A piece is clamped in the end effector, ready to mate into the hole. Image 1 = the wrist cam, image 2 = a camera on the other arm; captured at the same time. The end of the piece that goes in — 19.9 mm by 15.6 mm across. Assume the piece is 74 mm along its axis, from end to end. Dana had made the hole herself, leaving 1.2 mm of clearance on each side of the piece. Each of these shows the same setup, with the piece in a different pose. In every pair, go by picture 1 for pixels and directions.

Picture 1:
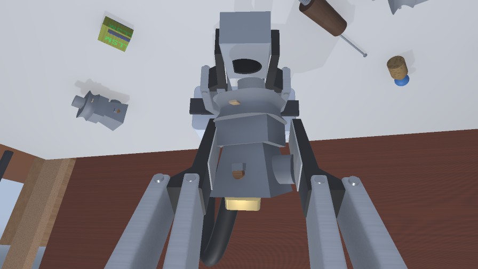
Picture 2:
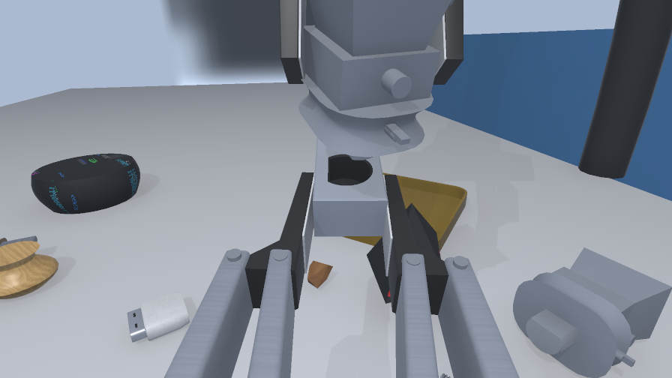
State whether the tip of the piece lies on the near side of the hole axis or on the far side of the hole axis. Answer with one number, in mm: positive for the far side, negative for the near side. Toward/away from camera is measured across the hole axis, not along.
0.1

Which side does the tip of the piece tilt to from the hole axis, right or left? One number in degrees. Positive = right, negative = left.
-3

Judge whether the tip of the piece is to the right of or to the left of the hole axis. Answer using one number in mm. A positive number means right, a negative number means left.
4.1
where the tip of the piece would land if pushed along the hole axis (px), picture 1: (250, 67)

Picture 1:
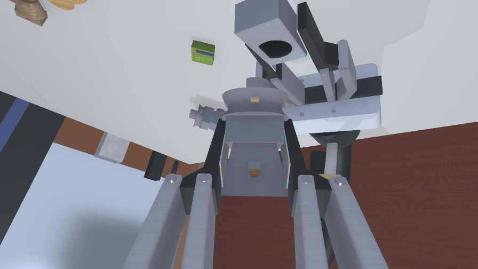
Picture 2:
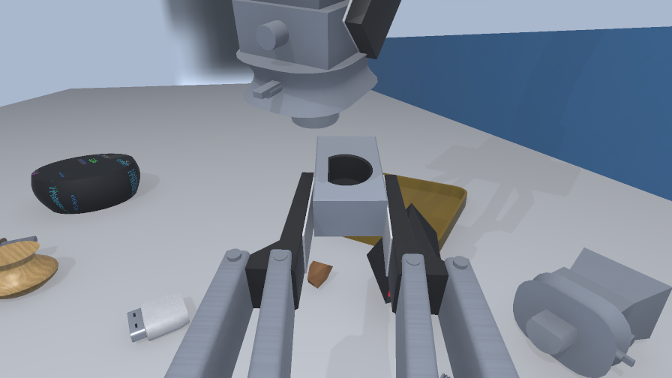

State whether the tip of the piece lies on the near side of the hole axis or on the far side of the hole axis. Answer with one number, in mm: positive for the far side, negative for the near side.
2.1

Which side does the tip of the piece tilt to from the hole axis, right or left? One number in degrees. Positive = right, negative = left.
0

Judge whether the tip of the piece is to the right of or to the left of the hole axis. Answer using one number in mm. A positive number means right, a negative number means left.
-13.3
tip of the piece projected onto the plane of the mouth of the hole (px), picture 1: (255, 52)

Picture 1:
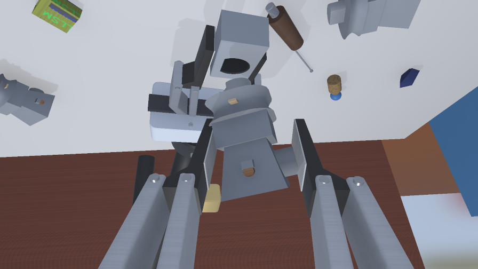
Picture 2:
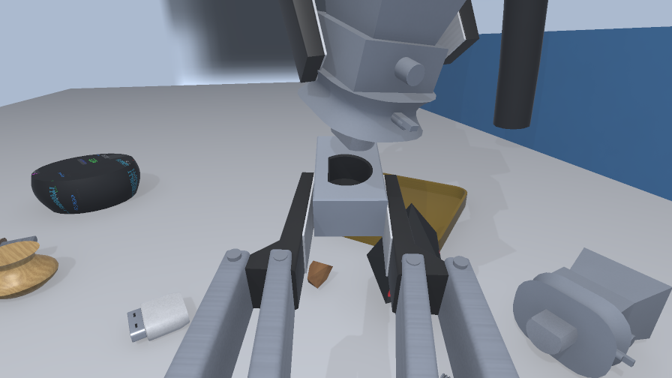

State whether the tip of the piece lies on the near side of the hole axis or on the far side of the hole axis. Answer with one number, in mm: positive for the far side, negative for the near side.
-1.3

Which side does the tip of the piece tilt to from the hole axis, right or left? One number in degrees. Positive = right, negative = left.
-12

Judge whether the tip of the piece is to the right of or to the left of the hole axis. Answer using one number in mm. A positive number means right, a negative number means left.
2.4
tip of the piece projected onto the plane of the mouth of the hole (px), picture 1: (236, 65)

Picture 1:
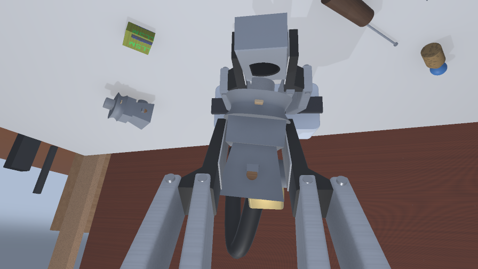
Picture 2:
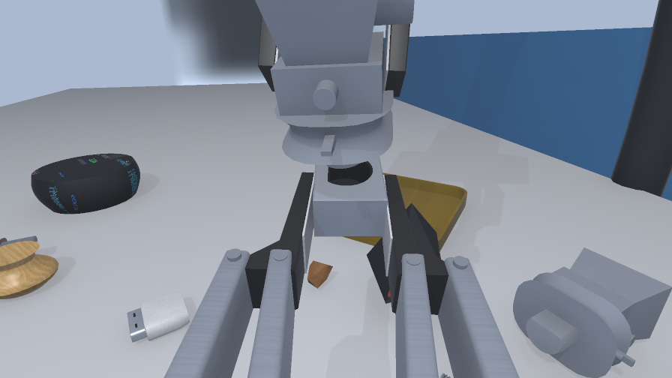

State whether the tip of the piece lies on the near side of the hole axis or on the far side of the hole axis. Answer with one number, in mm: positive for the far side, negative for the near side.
1.7

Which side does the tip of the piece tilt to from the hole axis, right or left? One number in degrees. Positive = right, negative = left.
5

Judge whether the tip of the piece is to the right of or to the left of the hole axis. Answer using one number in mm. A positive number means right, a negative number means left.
-1.4
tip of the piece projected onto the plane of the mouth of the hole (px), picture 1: (260, 71)

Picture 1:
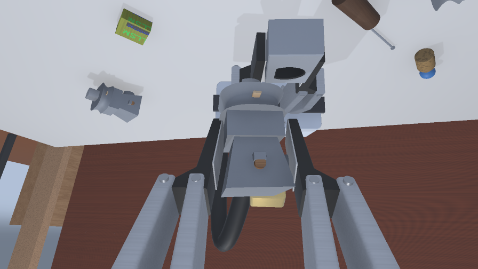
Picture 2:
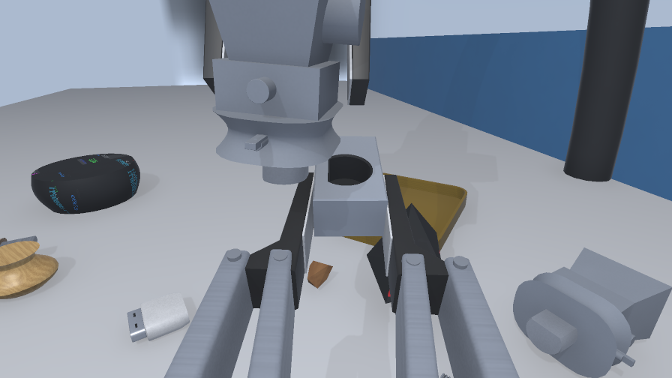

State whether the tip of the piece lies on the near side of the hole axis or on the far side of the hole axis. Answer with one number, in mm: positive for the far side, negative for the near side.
9.7

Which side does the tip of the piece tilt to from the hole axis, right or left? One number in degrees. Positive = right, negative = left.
-4

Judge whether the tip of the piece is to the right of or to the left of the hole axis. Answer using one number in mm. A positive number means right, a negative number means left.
-25.9
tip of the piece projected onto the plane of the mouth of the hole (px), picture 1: (248, 79)
